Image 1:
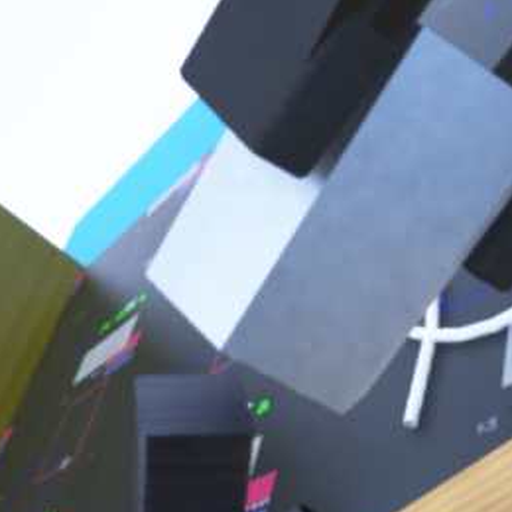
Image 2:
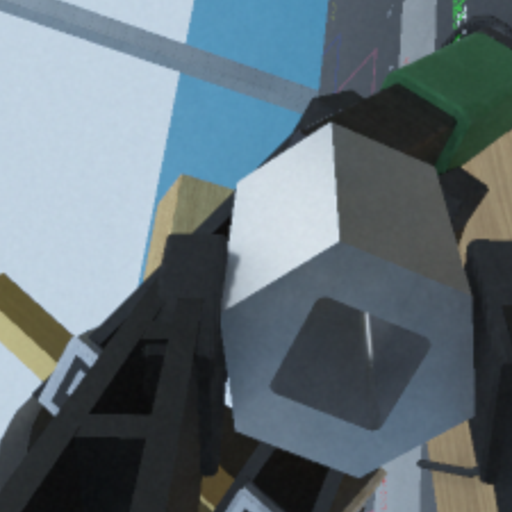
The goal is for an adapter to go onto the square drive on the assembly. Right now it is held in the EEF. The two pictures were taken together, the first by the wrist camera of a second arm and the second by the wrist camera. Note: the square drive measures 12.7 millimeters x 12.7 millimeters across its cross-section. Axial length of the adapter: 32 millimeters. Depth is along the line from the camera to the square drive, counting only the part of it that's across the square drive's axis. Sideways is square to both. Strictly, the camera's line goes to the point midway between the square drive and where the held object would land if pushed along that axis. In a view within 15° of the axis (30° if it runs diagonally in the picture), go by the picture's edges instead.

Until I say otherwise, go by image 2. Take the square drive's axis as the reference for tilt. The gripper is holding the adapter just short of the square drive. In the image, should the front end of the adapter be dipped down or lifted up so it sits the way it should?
down
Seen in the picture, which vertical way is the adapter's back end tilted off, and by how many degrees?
Down, 23°
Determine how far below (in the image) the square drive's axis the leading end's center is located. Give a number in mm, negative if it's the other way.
5.8
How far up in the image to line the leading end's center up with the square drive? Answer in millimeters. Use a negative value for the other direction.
5.8
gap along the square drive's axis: 7.1 mm
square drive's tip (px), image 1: (192, 402)
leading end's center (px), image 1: (259, 338)
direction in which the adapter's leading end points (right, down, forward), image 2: [0.03, -0.39, 0.92]
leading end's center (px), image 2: (339, 224)
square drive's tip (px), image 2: (315, 189)
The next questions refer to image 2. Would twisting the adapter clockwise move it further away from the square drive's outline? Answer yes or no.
Yes
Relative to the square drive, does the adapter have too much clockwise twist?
Yes.
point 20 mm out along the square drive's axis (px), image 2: (239, 236)
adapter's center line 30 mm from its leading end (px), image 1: (427, 78)
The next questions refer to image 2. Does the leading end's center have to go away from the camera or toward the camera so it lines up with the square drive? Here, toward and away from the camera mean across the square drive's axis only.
away
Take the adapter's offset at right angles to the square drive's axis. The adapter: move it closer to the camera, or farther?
Farther
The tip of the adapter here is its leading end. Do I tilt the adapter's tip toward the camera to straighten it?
Yes.
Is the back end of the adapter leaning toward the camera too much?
Yes
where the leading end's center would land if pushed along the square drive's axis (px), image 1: (253, 392)
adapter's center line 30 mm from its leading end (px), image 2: (348, 355)
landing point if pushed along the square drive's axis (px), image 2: (363, 207)
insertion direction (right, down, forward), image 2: [0.51, -0.26, 0.82]
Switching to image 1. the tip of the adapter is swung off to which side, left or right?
left
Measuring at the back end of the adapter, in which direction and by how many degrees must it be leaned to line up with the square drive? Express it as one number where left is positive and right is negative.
+27°
